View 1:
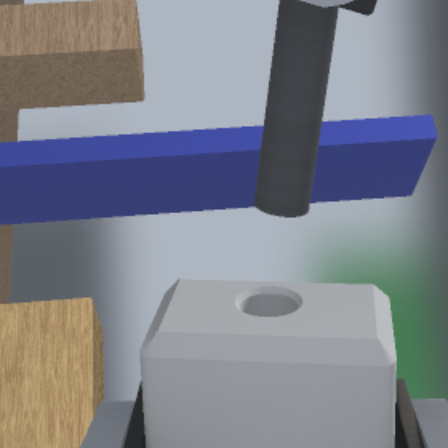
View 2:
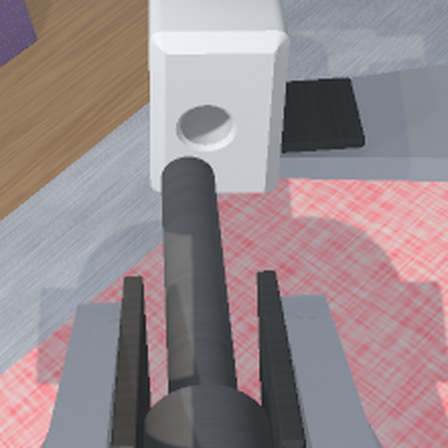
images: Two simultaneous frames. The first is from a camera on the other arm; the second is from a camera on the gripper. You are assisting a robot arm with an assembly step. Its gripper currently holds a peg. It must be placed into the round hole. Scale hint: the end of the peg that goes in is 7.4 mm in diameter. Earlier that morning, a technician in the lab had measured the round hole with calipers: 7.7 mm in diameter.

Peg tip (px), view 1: (281,206)
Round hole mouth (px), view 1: (268,301)
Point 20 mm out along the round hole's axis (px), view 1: (265,158)
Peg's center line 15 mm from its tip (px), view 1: (296,98)
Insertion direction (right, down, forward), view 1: [0.03, 0.96, 0.27]
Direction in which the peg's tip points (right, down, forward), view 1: [-0.11, 0.95, 0.29]
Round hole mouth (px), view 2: (206,128)
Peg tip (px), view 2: (187,178)
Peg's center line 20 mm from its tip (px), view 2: (194,275)
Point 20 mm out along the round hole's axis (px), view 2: (212,227)
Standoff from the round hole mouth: 12.4 mm
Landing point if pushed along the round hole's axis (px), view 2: (185,120)
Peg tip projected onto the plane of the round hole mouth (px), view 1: (282,291)

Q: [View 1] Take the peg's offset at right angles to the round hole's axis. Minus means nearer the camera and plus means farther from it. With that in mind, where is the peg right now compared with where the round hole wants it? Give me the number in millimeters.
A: +3.0 mm

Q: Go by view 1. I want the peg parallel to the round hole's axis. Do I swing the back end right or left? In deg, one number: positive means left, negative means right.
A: 8

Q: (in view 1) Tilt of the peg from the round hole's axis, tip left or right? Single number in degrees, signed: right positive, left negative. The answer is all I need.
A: -8

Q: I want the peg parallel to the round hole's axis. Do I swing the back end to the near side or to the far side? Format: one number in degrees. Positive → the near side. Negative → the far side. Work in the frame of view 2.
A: -8
